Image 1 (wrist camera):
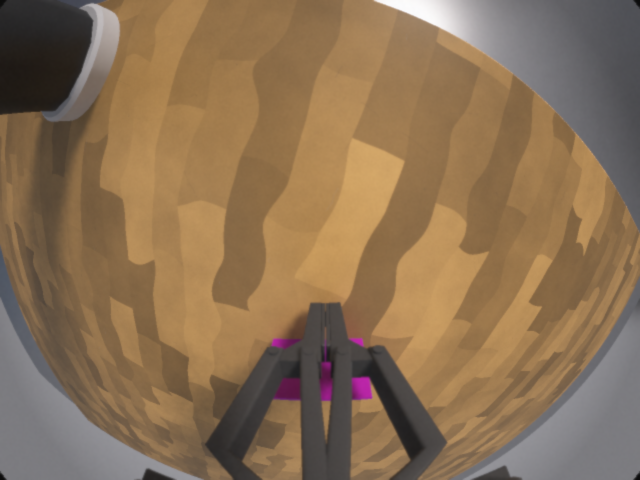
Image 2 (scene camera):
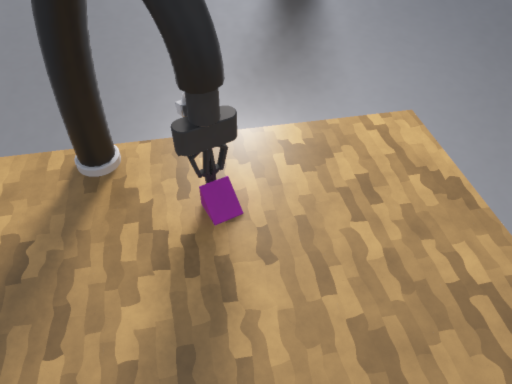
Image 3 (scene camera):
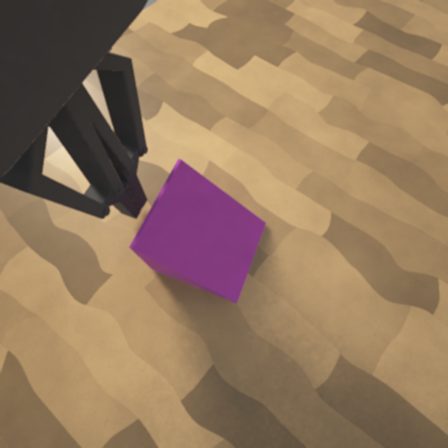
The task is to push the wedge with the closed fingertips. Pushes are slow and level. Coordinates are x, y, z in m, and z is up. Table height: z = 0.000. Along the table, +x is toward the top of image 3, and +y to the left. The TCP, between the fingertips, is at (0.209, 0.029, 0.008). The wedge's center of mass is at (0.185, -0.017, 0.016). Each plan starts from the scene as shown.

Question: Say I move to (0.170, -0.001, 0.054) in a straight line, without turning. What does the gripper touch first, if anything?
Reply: The wedge

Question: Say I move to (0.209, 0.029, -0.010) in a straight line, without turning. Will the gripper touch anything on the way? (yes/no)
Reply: yes

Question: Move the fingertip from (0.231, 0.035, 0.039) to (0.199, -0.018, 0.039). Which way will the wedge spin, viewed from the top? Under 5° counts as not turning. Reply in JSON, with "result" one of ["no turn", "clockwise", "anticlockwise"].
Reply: {"result": "clockwise"}

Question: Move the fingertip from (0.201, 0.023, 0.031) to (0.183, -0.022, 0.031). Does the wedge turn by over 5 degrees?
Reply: No.

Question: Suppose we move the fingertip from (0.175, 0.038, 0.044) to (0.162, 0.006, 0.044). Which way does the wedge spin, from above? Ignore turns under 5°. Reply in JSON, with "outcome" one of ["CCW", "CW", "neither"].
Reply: {"outcome": "CCW"}

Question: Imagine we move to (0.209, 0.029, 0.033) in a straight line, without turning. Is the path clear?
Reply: Yes.
